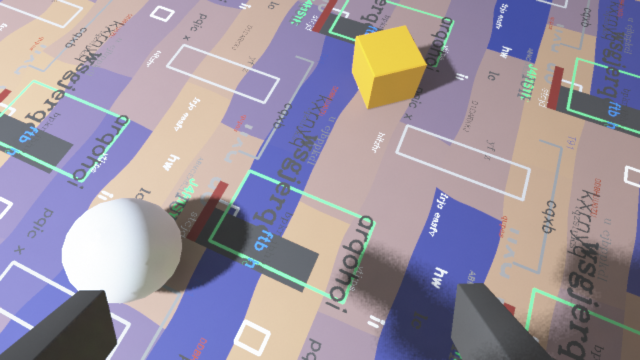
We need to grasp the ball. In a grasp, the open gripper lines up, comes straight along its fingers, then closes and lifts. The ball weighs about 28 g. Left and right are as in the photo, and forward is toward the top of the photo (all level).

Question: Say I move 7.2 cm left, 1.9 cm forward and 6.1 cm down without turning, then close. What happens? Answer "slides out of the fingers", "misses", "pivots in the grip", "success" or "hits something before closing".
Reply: success

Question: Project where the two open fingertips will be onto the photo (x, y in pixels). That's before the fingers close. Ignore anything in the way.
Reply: (40, 273) and (236, 270)
